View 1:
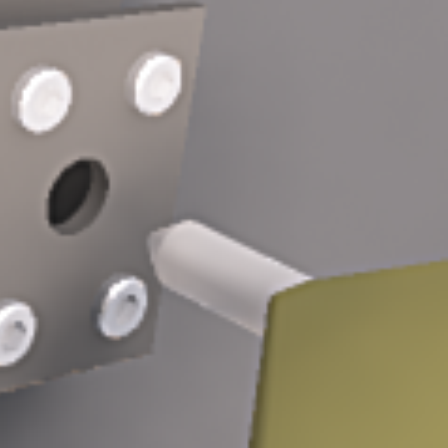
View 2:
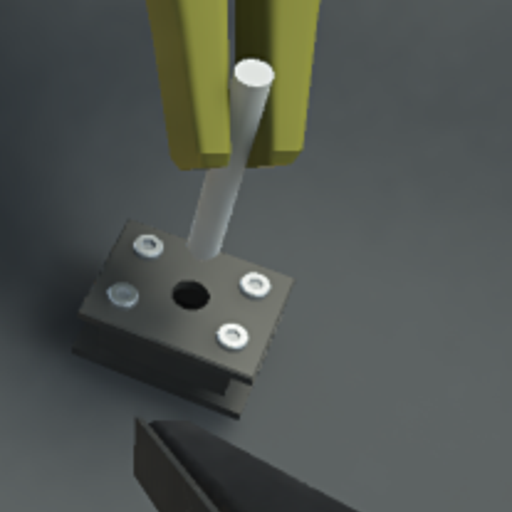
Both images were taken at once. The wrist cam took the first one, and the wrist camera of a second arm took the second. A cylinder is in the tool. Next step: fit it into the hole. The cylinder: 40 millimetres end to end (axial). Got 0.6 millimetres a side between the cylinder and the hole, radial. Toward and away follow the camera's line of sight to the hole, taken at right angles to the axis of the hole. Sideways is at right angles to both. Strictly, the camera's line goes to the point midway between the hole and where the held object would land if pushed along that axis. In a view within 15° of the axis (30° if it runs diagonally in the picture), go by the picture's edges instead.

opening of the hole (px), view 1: (77, 196)
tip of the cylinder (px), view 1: (154, 240)
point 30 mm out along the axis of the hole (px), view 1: (354, 342)
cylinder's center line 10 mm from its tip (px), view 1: (246, 286)
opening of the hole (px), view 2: (190, 295)
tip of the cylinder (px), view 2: (199, 258)
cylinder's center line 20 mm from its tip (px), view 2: (224, 173)
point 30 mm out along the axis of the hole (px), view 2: (225, 169)
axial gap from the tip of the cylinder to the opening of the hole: 9 mm
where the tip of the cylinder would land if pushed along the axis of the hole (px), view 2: (190, 293)
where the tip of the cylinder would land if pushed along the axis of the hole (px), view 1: (75, 198)
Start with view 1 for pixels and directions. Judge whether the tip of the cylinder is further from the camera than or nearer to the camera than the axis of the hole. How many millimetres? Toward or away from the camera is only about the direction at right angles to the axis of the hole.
0 mm
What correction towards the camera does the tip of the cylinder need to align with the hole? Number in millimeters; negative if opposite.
0
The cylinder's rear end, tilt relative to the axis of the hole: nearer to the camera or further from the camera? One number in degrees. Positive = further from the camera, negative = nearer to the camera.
0
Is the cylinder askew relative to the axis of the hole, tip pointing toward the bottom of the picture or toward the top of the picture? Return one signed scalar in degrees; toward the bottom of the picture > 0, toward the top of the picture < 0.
1
